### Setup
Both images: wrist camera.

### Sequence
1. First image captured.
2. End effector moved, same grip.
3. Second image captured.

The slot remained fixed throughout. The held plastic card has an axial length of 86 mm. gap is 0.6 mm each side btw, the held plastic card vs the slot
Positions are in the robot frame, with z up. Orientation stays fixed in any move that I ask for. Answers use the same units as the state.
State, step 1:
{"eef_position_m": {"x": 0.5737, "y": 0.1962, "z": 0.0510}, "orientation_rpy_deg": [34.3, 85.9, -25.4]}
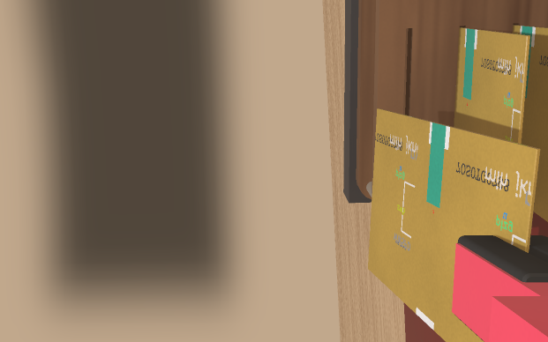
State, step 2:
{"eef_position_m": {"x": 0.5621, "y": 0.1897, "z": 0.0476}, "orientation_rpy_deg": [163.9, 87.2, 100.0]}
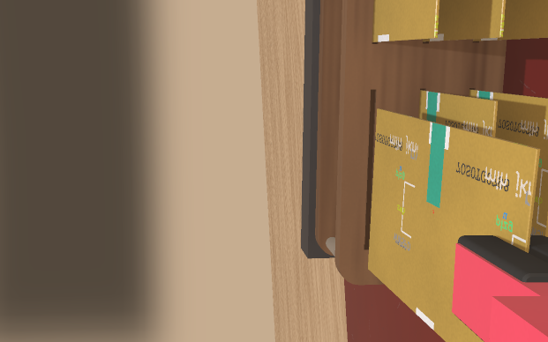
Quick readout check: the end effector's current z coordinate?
0.0476
